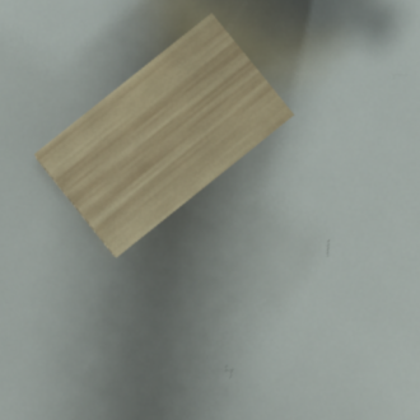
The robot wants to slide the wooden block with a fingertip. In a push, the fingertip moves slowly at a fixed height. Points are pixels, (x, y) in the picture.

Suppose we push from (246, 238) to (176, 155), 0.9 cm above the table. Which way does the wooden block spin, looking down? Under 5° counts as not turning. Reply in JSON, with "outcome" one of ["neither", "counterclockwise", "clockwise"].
{"outcome": "neither"}
